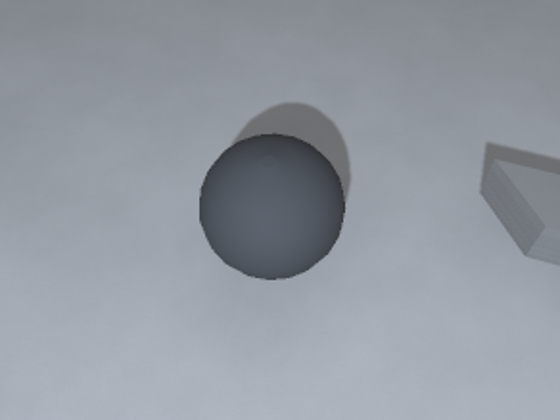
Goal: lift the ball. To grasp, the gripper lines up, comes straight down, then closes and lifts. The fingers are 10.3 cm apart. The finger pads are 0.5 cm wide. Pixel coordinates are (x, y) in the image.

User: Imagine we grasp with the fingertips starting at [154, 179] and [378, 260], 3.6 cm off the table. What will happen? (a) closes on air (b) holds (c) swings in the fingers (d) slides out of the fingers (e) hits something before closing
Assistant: b
